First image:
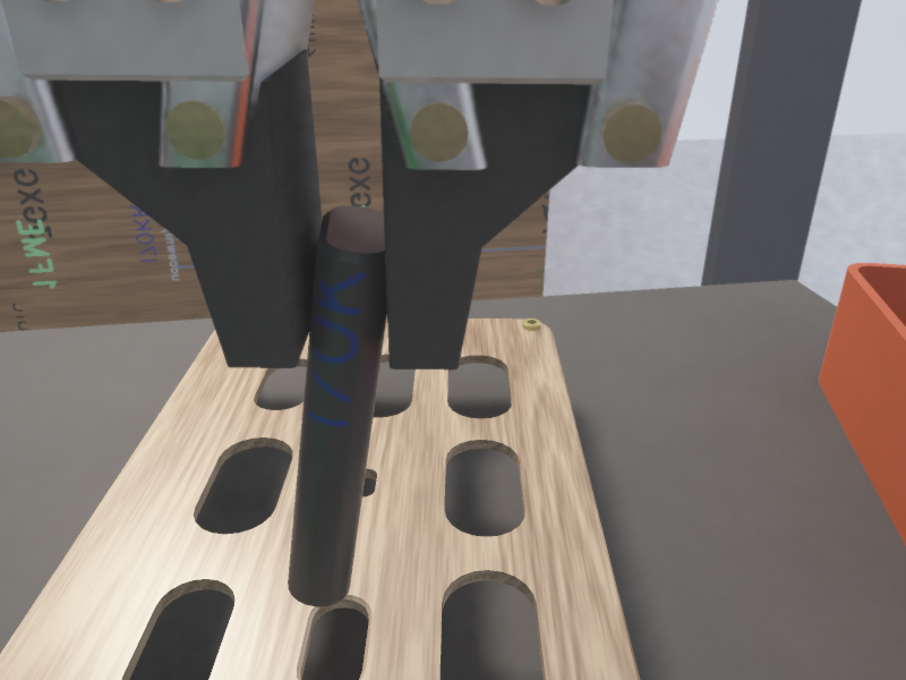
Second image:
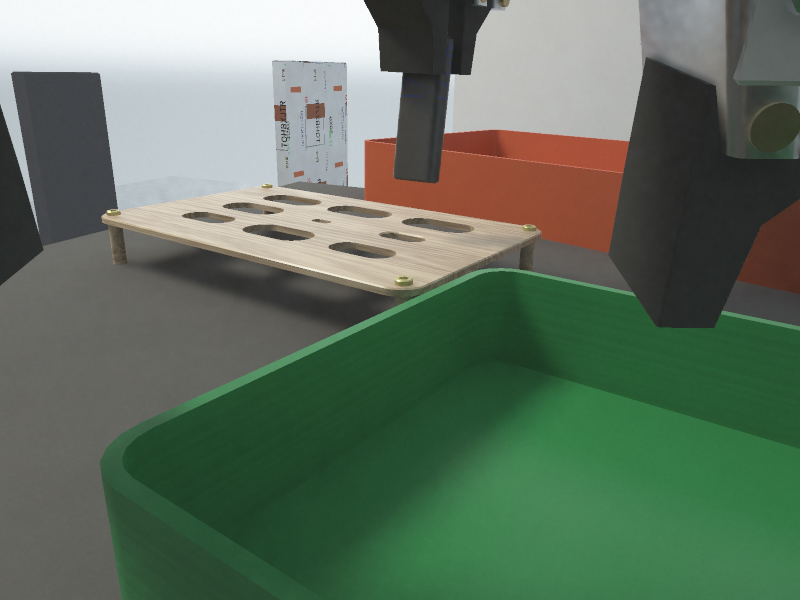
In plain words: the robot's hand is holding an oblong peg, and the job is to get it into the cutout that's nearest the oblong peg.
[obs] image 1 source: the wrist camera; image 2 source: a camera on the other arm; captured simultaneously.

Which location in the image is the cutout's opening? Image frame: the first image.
(336, 641)

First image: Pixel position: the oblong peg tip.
(321, 562)

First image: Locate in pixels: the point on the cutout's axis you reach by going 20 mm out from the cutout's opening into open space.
(326, 534)

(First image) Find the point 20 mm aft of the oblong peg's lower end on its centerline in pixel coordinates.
(335, 431)

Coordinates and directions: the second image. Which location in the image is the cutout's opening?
(402, 236)

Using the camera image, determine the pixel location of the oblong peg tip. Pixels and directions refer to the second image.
(415, 181)

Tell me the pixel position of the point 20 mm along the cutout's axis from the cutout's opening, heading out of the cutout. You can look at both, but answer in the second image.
(403, 178)

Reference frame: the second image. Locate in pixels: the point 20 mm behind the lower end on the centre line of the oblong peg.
(421, 118)

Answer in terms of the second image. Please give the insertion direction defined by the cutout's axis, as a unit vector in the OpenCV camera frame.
[-0.02, 0.94, 0.34]

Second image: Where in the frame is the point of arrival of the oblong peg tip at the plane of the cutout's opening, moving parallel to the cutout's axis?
(414, 238)

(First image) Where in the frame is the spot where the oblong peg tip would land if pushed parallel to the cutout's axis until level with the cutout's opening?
(331, 669)

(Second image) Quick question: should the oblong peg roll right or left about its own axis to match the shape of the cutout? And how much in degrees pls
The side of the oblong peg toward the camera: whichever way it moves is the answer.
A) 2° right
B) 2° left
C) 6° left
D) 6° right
C

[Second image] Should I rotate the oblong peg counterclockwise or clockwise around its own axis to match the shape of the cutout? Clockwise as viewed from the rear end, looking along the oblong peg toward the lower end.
Clockwise

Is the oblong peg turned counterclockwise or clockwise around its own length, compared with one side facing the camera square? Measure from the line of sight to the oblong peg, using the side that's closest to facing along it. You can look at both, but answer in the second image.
Clockwise

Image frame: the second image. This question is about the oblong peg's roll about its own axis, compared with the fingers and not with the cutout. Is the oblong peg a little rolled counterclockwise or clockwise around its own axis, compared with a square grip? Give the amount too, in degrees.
6° counterclockwise

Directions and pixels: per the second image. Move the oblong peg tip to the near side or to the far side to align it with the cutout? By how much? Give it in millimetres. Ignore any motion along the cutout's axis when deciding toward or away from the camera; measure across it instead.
2.6 mm to the far side

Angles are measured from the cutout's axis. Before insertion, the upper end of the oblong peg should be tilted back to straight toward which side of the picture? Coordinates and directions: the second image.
Left

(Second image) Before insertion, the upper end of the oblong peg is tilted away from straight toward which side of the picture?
Right

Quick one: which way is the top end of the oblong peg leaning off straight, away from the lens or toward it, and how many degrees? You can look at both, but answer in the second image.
Away from the lens, 8°

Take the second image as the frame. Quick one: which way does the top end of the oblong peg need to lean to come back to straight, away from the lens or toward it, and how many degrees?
Toward the lens, 8°

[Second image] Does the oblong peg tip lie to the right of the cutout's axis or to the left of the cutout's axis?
Right

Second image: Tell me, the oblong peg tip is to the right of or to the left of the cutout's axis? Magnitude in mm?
3.9 mm right
